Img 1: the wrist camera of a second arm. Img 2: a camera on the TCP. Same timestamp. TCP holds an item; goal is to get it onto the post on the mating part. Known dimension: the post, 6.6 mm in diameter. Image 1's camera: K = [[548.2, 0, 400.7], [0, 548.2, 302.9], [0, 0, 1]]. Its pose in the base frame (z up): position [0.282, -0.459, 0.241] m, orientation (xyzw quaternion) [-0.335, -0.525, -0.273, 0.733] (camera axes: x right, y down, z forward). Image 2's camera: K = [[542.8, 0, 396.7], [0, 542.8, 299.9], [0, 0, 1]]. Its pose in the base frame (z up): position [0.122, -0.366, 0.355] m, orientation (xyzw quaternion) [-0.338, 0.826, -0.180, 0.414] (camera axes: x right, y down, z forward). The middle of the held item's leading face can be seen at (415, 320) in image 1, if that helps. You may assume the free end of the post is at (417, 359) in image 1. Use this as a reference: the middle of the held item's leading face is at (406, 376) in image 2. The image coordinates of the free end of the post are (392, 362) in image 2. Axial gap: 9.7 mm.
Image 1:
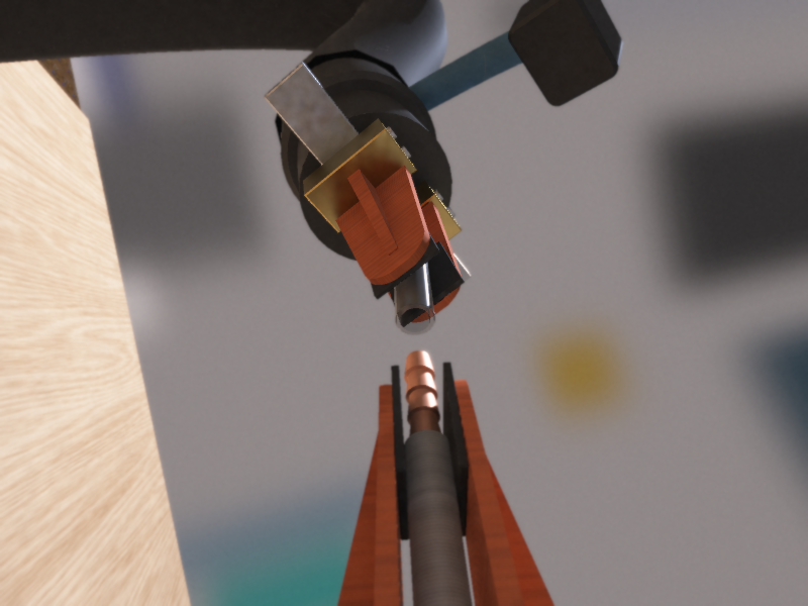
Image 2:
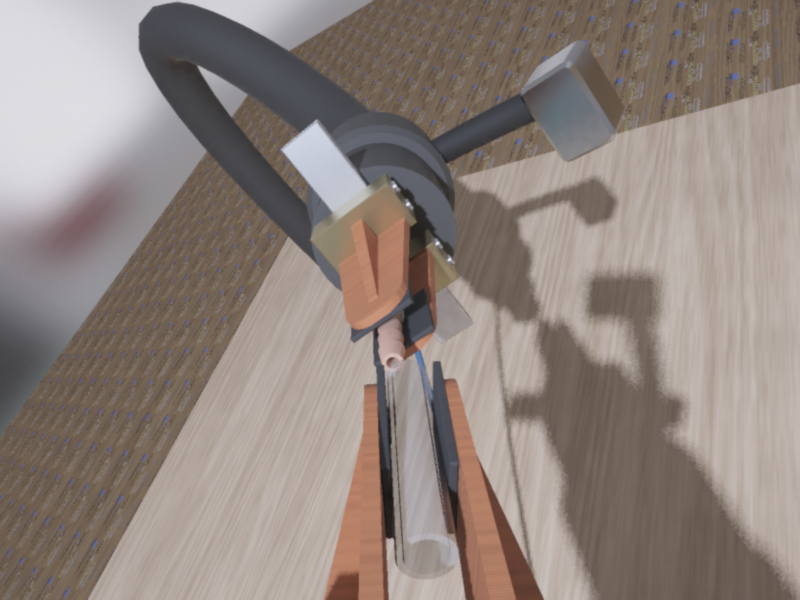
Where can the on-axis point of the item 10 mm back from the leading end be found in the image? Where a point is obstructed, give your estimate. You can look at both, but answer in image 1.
(413, 296)
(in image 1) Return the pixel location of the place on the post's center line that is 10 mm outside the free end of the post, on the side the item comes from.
(415, 331)
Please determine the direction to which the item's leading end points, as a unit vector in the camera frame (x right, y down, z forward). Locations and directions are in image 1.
[0.03, 0.57, -0.82]
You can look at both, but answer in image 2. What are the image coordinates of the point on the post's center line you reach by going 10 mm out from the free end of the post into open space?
(394, 386)
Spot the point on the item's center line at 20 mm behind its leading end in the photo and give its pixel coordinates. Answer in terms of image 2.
(413, 434)
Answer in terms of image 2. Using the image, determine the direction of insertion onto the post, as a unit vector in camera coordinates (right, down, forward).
[-0.05, -0.43, 0.90]
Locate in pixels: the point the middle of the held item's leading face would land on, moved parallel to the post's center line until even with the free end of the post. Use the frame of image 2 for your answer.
(404, 354)
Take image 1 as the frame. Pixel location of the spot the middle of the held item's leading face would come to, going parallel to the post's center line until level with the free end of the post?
(418, 347)
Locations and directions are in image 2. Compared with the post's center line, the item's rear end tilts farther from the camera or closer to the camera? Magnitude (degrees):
1° closer
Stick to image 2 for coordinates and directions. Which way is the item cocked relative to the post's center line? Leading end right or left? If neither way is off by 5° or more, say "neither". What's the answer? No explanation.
neither
